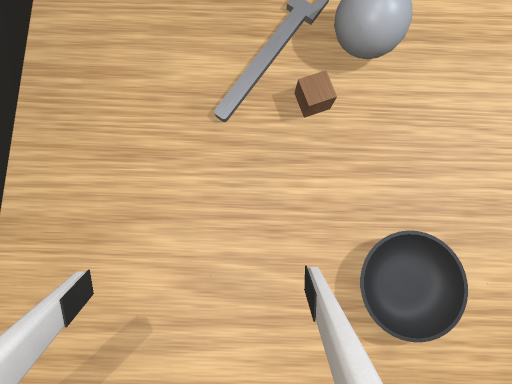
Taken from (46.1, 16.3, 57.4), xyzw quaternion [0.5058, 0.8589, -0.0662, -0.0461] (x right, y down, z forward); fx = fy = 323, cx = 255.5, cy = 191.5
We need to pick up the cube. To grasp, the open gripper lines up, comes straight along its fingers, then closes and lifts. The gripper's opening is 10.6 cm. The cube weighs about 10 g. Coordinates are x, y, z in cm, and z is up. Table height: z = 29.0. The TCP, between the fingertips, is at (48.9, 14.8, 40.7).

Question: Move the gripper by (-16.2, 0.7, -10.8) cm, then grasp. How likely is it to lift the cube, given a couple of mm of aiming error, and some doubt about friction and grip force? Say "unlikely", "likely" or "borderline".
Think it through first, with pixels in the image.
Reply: Open fingertips: (257, 109) and (374, 107)
Their height above the table: 0.9 cm
Way in: clear.
The fingers overlap it by 1.7 cm from their tips.
Width at the pads: 2.7 cm
Once gripped, the pads press on it about 10° from head-on.
Weight: about 10 g
Center of mass: (314, 94)
The pads can hold that.
Answer: likely

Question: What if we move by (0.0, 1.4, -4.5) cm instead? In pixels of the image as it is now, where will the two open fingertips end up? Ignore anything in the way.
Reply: (145, 284) and (312, 281)

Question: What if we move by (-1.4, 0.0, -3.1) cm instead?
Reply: (130, 255) and (306, 251)

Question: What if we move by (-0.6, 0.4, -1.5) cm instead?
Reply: (117, 272) and (311, 268)

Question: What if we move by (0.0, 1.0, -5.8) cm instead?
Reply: (146, 279) and (303, 276)

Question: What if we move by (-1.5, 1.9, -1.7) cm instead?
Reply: (151, 270) and (342, 266)

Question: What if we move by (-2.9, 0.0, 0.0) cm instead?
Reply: (124, 229) and (330, 226)

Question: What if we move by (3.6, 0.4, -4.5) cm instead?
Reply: (100, 329) and (272, 325)
